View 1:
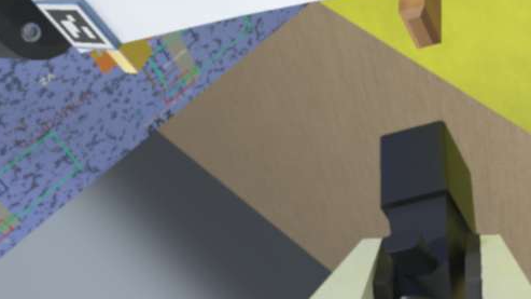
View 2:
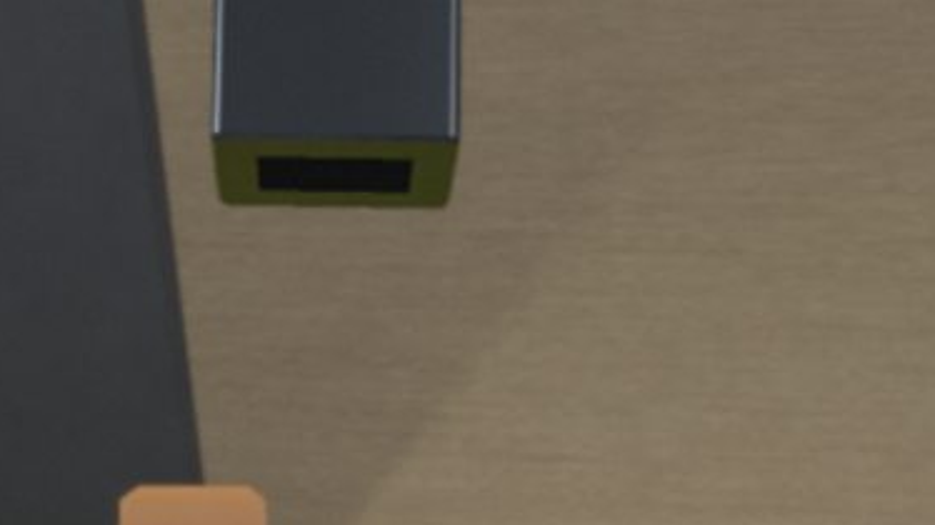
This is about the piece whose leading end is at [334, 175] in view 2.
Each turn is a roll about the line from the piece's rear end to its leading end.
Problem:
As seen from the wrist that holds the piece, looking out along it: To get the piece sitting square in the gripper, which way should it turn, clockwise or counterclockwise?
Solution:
Clockwise

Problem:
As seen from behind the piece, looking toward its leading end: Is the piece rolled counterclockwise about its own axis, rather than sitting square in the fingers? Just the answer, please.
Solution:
Yes

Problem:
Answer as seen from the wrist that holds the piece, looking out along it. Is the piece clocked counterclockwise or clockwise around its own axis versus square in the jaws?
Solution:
Counterclockwise

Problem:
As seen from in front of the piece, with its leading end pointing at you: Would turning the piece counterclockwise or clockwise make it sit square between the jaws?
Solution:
Counterclockwise
